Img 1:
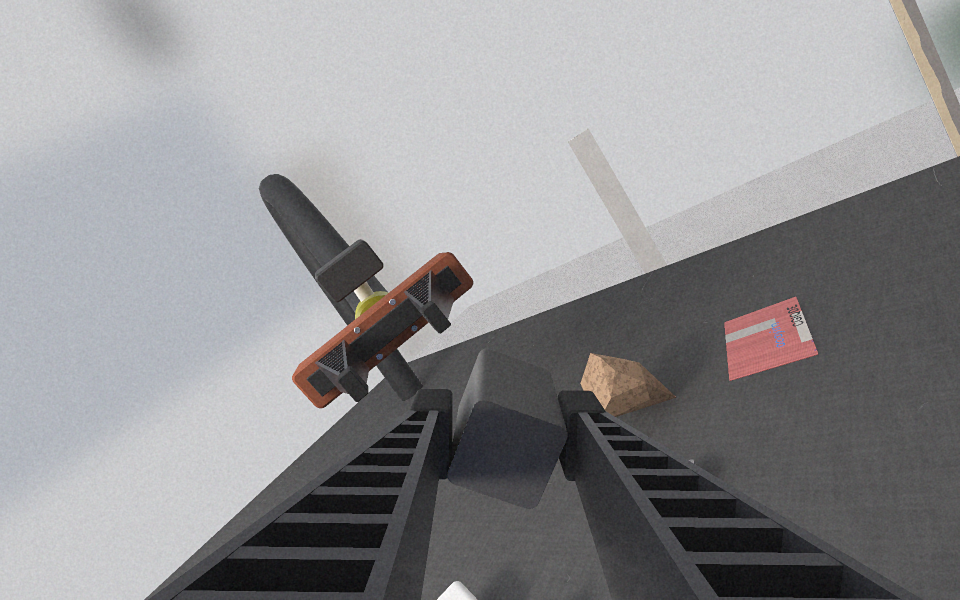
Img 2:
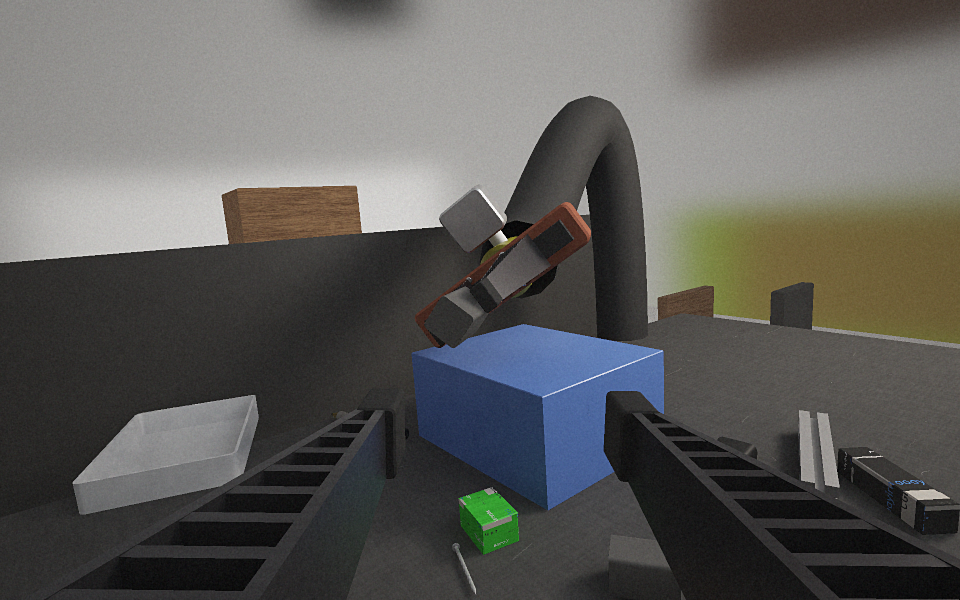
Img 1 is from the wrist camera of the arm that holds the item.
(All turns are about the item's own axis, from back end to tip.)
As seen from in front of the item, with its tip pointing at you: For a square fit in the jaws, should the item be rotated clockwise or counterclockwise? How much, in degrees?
19 deg clockwise
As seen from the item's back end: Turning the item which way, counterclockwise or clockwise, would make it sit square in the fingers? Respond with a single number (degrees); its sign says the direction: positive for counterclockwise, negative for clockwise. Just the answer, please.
+19
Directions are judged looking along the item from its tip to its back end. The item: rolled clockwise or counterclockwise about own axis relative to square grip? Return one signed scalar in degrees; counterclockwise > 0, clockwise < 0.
+19
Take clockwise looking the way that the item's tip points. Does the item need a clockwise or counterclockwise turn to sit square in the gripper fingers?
counterclockwise
